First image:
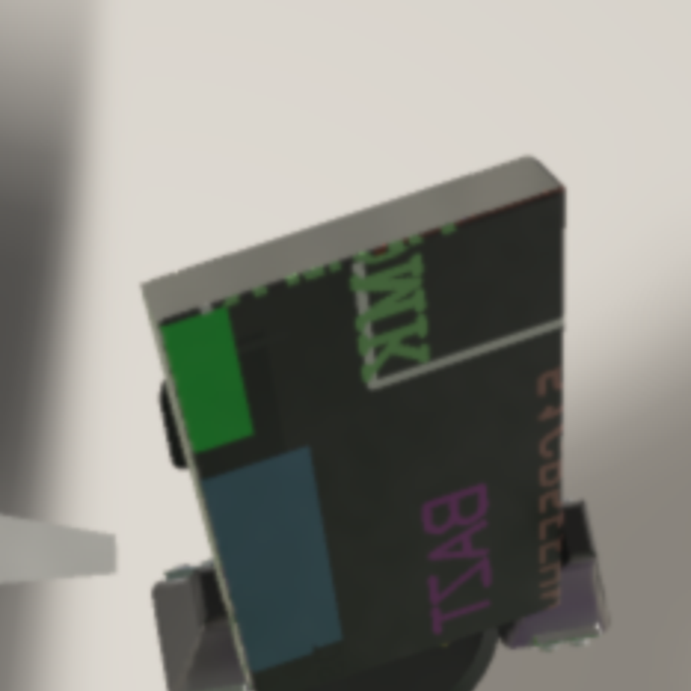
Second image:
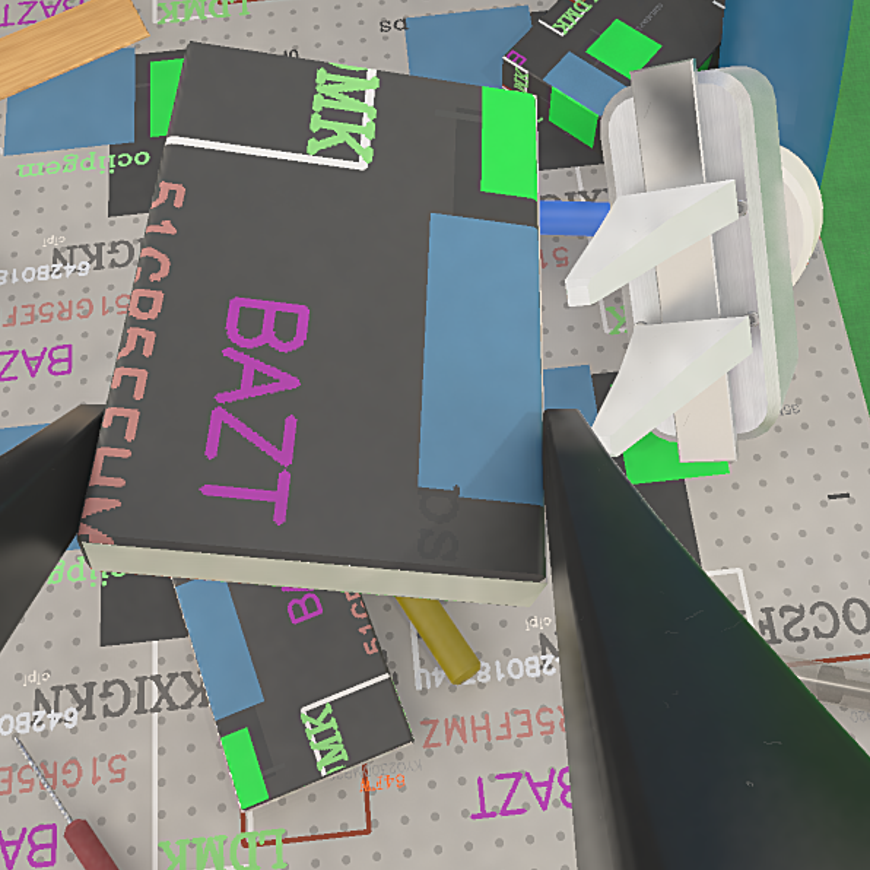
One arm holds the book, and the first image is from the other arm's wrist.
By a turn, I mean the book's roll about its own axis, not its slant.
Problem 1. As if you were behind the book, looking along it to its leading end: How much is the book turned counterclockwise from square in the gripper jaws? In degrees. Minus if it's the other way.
-11
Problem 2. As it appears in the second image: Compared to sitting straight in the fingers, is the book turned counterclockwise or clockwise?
Clockwise
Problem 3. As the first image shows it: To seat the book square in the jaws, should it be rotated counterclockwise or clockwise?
Clockwise
